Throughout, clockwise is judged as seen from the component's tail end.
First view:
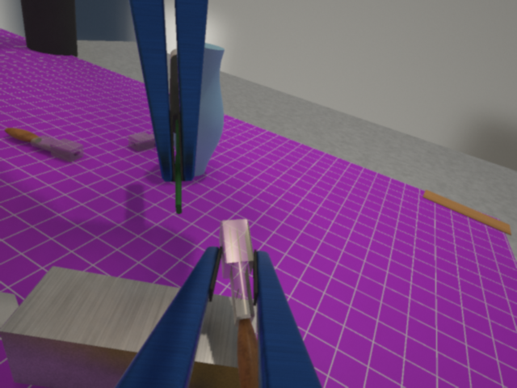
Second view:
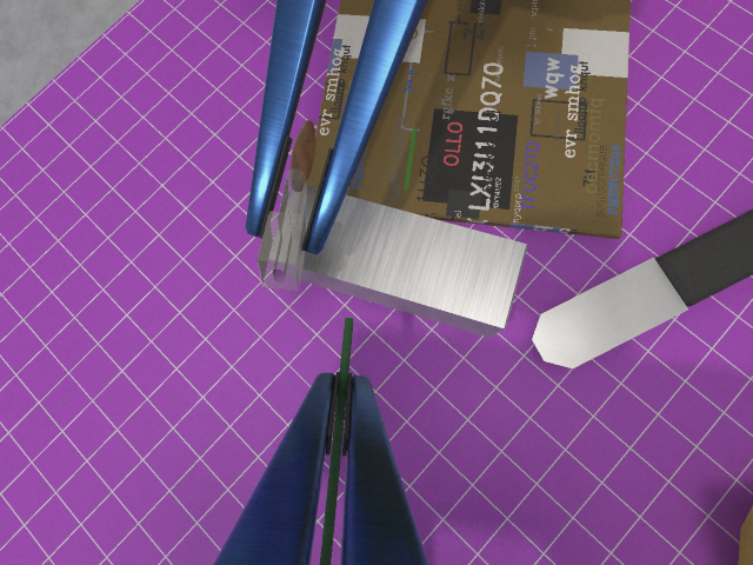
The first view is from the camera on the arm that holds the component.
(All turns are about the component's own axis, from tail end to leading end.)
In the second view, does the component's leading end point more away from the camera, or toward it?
toward
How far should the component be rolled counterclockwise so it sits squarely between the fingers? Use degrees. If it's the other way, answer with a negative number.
2
